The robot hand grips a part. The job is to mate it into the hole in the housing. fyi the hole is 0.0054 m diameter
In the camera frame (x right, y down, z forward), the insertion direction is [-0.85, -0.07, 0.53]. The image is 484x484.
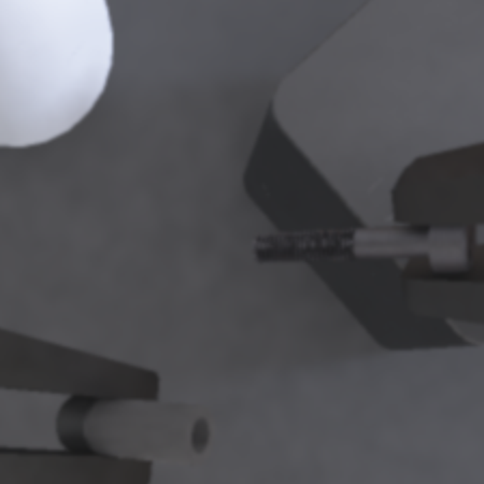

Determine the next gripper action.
Move the part 26.5 mm toward the bottom of the picture and 0.5 mm further from the camera. Then guide it straight in.
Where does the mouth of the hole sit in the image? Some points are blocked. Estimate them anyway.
[200, 435]
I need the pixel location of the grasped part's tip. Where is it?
[258, 248]
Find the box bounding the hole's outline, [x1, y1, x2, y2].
[191, 417, 209, 454]
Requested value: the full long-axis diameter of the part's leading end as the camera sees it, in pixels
30 px
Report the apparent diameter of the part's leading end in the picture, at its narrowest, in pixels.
12 px
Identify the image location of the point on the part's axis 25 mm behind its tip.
[450, 239]
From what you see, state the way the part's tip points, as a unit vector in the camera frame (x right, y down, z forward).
[-0.84, -0.07, 0.53]
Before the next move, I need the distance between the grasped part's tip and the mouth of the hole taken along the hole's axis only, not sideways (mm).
8.3 mm
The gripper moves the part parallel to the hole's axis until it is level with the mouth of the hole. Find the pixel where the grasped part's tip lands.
[205, 251]
